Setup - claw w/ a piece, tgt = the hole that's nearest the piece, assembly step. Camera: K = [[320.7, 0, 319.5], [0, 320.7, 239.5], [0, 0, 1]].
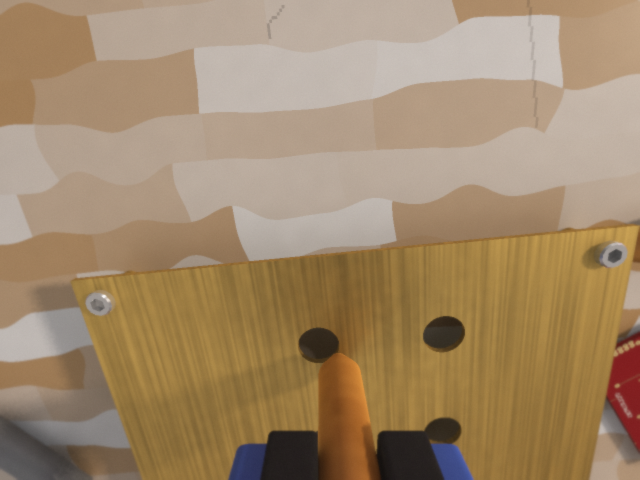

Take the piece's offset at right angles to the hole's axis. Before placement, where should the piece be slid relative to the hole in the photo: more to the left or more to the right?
It should be slid more to the left.
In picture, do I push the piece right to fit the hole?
No
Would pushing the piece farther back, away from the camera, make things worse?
Yes
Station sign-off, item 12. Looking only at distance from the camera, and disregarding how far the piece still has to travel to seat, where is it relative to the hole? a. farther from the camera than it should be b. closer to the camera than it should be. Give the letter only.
a
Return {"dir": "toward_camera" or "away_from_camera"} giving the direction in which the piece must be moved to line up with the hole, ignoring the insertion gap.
{"dir": "toward_camera"}
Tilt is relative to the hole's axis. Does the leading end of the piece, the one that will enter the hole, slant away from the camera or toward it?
away
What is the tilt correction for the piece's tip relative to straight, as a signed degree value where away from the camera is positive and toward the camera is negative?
-2.8°
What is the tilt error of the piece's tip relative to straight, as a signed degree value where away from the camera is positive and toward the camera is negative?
+2.8°
